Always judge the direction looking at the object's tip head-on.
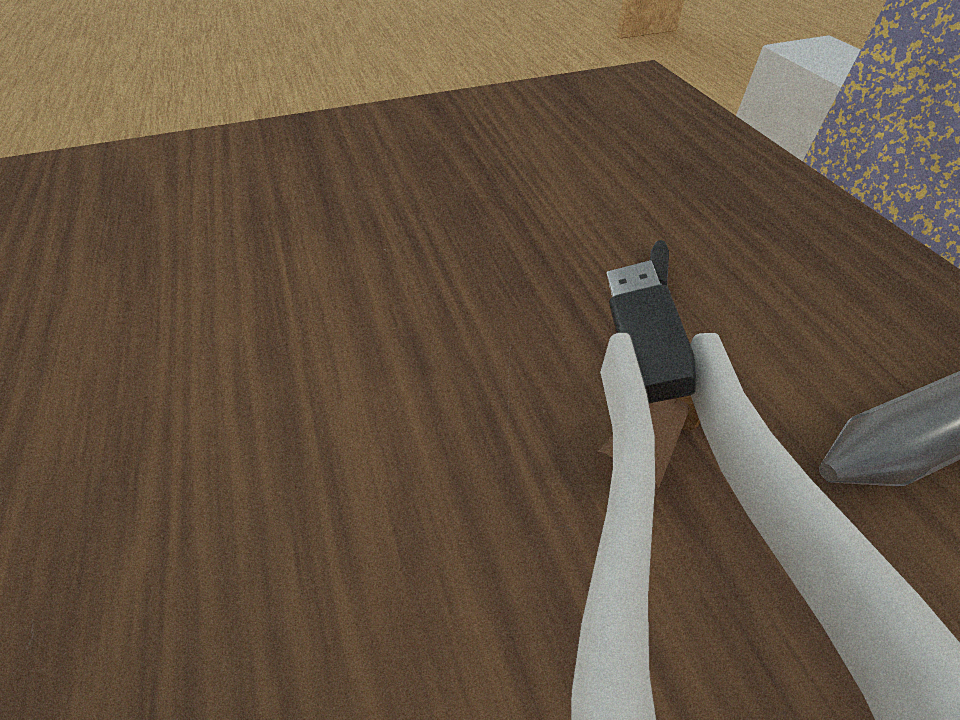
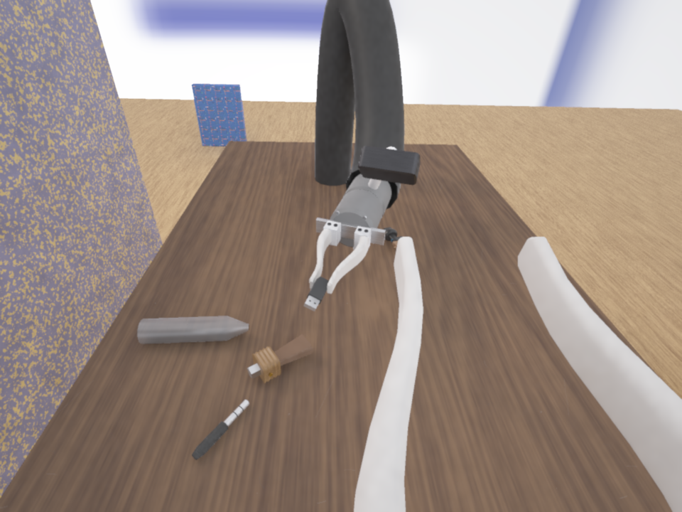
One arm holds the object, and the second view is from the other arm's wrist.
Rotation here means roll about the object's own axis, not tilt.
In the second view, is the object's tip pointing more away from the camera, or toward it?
toward

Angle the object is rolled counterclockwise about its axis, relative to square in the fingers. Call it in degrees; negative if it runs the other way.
-19.2
